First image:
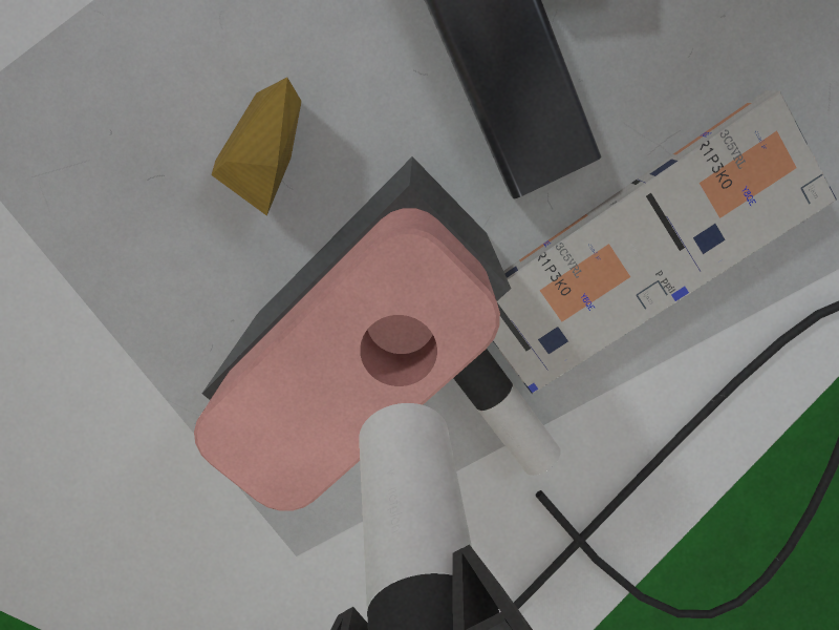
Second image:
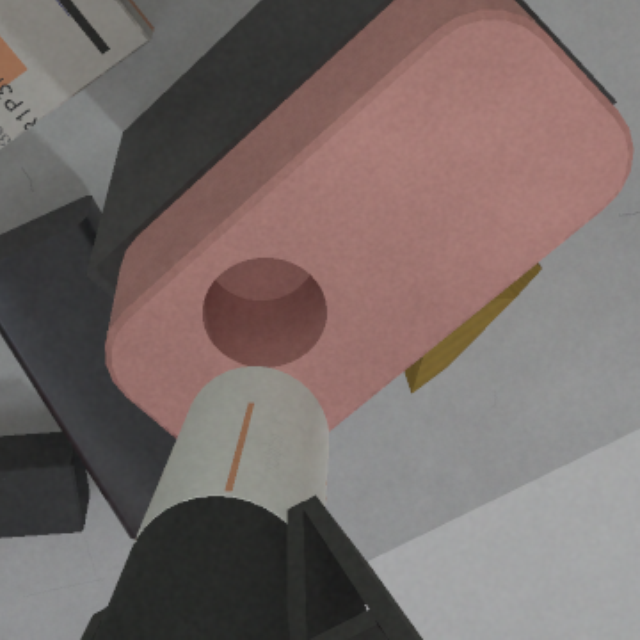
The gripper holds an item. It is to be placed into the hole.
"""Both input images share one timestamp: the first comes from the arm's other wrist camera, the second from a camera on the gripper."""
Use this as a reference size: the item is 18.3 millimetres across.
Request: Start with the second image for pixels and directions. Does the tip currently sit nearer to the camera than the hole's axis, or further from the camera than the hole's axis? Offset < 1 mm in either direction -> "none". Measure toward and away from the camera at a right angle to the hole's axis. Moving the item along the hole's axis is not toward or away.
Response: Nearer
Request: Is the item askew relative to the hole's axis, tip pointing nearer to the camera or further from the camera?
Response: Further
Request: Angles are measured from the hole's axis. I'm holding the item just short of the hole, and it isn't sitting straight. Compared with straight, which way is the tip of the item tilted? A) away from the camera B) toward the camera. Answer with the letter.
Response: A
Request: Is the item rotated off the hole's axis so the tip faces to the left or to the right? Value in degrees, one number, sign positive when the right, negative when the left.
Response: 6
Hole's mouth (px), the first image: (398, 351)
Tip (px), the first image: (403, 435)
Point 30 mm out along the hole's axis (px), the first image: (394, 406)
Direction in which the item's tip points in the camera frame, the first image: [-0.11, -0.56, 0.82]
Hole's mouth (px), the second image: (264, 313)
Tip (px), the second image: (256, 436)
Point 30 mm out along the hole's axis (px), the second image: (271, 429)
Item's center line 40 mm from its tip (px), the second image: (218, 601)
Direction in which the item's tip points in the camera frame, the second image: [0.11, -0.08, 0.99]
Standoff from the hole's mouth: 3.62 cm
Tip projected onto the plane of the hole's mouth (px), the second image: (251, 294)
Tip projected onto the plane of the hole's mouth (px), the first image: (406, 363)
